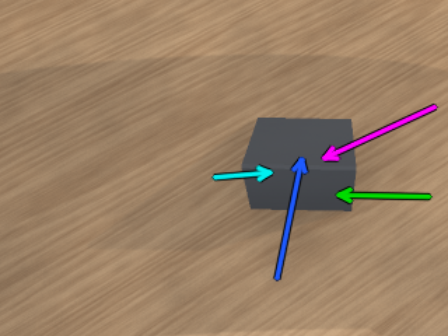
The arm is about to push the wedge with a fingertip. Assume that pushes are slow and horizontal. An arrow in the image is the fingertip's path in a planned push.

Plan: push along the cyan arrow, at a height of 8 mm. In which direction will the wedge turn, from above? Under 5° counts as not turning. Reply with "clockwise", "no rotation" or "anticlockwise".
no rotation
